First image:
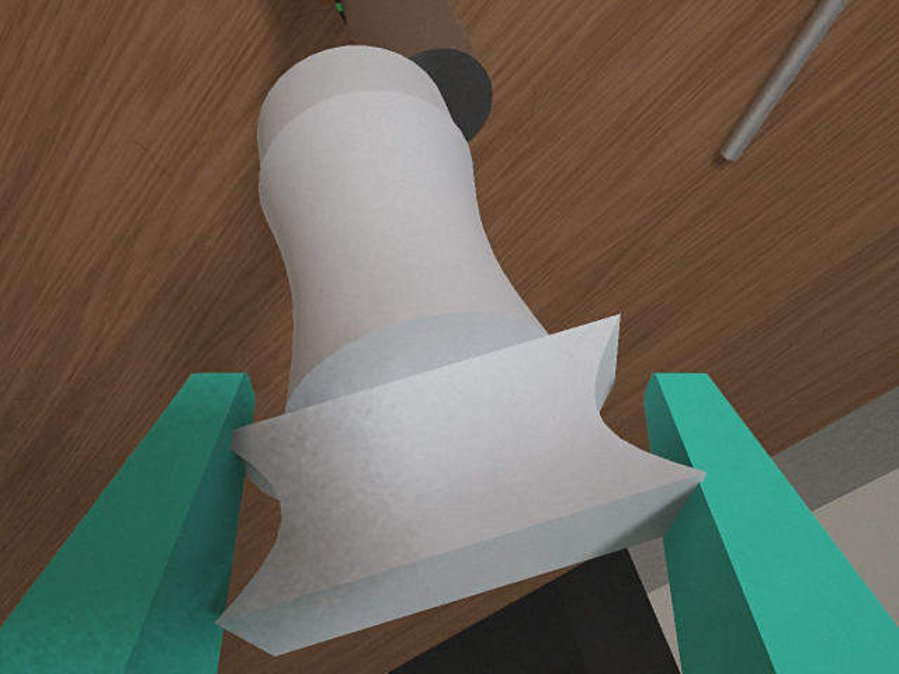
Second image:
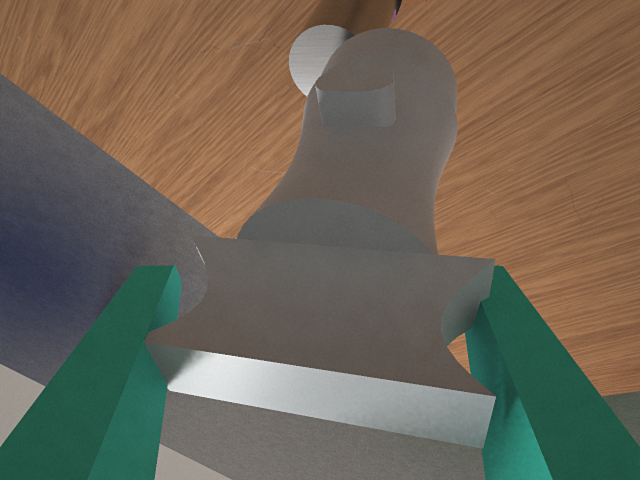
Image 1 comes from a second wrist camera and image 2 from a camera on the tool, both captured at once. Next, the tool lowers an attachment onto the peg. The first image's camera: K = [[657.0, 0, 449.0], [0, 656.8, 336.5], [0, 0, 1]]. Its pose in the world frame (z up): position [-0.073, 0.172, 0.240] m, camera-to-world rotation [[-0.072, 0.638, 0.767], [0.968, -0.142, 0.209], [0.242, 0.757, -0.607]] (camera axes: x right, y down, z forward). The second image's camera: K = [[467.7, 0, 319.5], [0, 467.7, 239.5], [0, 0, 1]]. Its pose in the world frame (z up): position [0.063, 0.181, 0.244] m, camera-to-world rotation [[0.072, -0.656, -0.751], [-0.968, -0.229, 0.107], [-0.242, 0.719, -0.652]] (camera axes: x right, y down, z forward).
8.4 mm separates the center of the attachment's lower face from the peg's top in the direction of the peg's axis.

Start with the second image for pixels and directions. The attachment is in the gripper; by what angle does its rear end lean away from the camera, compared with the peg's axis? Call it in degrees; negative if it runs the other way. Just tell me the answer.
0

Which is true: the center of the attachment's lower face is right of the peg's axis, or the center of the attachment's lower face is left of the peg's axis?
right
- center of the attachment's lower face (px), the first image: [355, 137]
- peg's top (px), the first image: [435, 106]
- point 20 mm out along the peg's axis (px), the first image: [461, 166]
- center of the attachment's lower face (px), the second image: [387, 96]
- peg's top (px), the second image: [329, 68]
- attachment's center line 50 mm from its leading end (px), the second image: [347, 233]
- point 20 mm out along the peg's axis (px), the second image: [311, 107]
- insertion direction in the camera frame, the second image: [0.24, -0.72, 0.65]
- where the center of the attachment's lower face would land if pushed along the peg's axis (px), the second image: [391, 80]
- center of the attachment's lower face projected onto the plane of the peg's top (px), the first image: [348, 112]

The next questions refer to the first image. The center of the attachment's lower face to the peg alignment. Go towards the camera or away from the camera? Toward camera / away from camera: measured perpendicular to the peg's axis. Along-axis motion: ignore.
away
